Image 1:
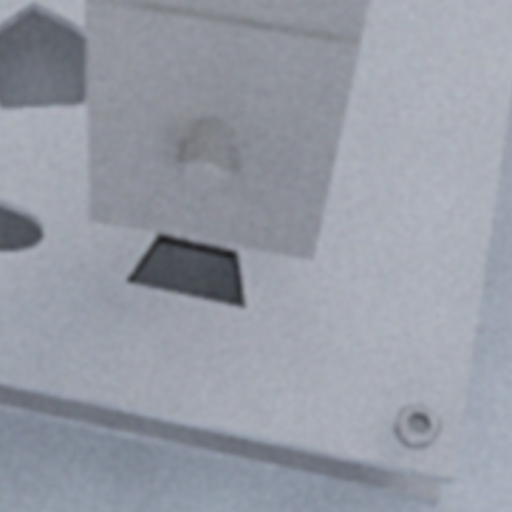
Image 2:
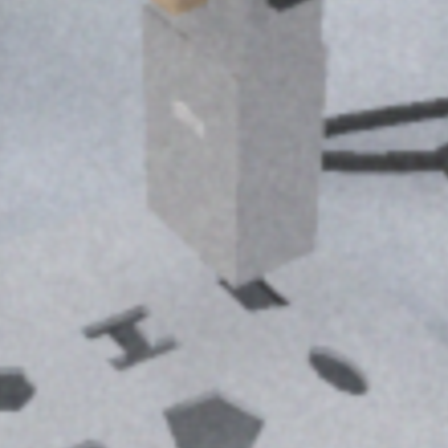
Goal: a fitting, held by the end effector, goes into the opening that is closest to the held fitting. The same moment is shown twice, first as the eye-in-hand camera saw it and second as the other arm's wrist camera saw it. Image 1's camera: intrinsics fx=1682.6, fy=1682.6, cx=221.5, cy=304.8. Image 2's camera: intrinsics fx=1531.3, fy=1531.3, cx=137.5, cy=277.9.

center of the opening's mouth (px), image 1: [191, 268]
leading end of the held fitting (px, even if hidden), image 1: [209, 217]
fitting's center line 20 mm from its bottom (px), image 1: [218, 127]
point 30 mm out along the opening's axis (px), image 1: [210, 149]
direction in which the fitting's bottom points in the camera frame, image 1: [-0.06, 0.47, 0.88]
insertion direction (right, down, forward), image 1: [-0.09, 0.42, 0.90]
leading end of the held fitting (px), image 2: [228, 266]
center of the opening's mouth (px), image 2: [249, 289]
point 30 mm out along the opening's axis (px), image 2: [256, 152]
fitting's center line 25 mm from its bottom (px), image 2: [230, 154]
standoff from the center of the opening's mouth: 6.5 mm
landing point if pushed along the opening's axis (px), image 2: [227, 294]
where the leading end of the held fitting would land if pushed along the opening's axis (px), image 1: [205, 240]
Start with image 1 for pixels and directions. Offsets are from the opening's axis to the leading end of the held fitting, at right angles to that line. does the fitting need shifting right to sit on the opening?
no
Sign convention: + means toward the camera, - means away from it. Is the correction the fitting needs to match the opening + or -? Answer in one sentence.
The correction is +.
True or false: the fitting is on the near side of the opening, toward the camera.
False
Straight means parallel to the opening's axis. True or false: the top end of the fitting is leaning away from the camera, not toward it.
True
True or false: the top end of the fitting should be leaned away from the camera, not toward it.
False
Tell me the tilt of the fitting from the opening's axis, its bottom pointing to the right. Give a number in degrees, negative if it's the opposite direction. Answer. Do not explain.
1.9
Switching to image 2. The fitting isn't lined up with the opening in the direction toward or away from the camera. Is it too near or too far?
Too near
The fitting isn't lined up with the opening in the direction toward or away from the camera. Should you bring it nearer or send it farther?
Farther
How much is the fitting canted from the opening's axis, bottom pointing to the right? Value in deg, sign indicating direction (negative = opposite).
0.9
